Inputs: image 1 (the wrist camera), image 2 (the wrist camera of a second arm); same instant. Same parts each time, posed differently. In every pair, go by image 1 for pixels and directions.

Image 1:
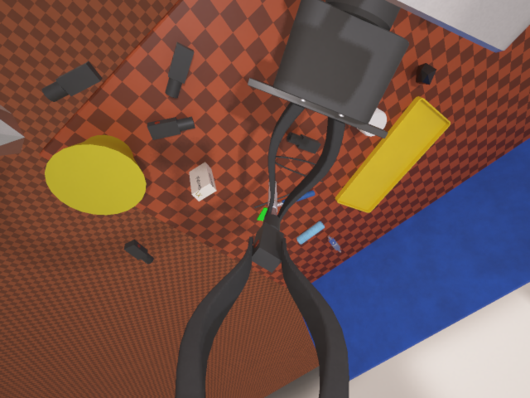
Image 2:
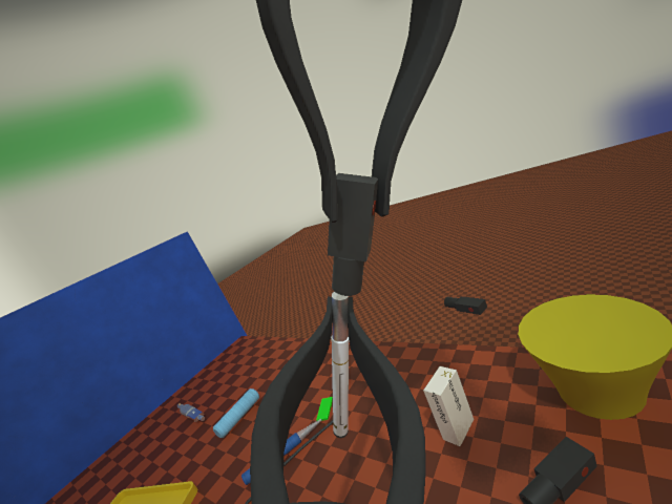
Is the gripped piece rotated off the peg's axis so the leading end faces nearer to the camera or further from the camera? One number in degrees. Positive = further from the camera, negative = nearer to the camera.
0
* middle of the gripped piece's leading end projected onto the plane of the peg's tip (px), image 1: x=271, y=216

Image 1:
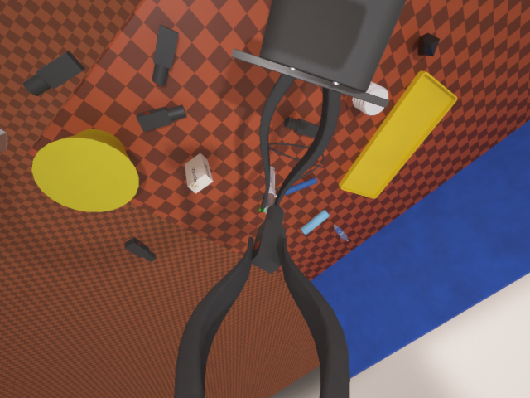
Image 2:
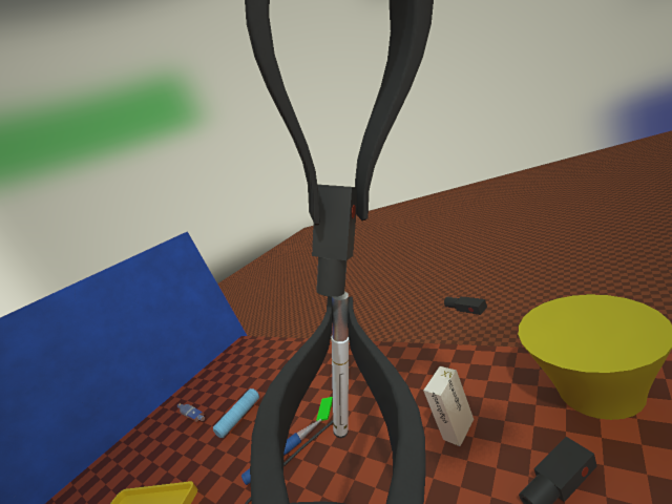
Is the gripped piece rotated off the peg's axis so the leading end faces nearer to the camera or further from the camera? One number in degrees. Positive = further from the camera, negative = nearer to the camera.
-14
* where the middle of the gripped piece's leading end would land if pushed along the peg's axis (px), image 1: x=275, y=210

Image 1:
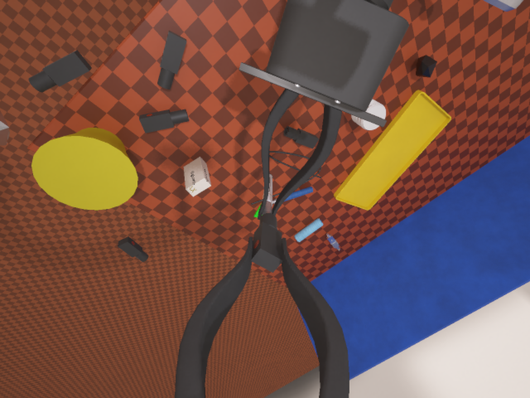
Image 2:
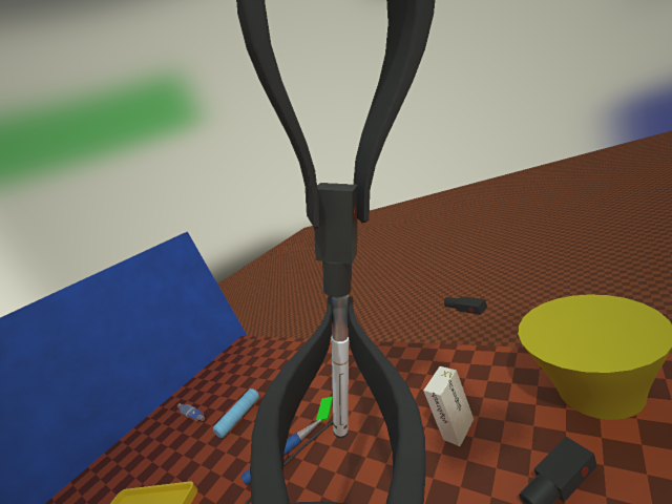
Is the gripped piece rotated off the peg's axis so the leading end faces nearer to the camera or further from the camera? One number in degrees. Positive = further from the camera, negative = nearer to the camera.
-2
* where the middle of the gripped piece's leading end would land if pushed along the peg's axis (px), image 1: x=268, y=218

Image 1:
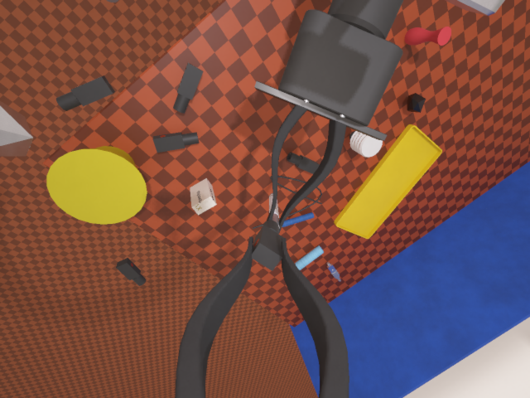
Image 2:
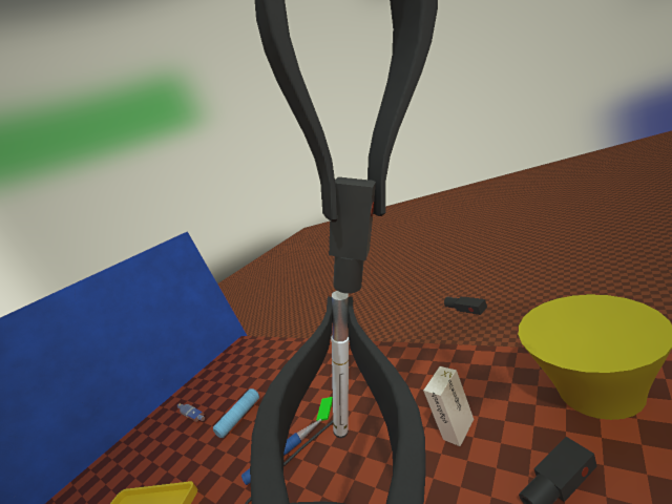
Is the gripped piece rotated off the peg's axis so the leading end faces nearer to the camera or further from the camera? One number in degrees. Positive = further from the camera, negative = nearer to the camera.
0
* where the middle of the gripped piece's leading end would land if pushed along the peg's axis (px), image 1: x=270, y=225

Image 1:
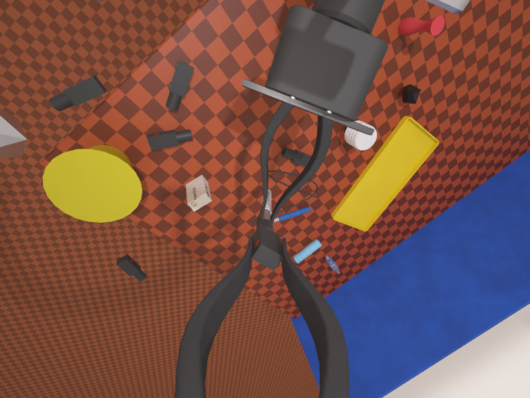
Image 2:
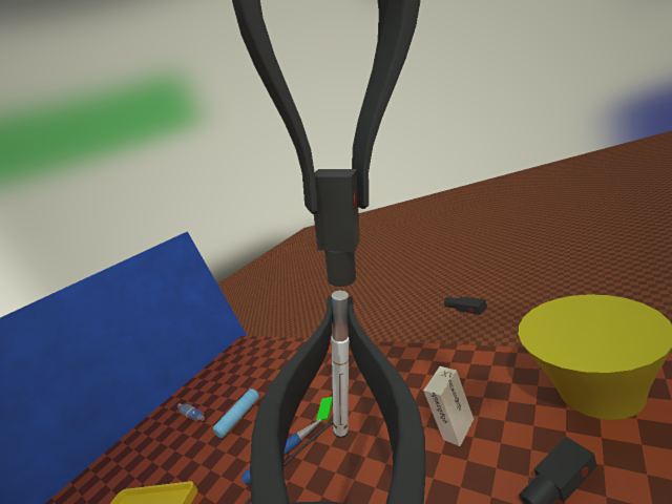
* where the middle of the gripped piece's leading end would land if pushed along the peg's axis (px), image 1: x=264, y=222
